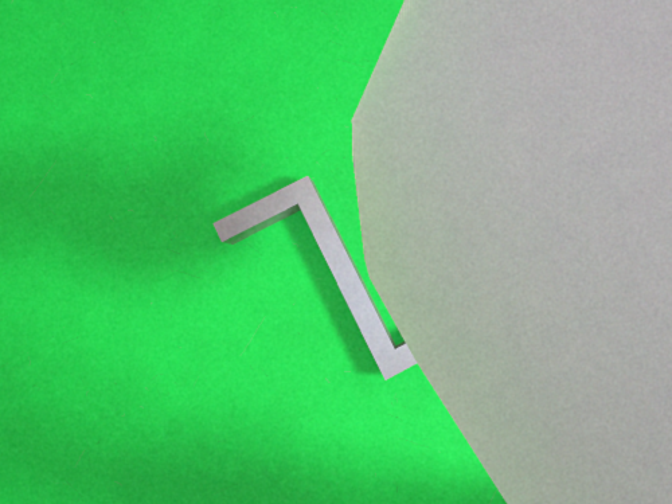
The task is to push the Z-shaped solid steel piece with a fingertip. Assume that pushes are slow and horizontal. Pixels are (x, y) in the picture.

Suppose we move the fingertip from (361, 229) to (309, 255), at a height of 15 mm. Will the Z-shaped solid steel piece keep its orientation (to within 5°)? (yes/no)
no
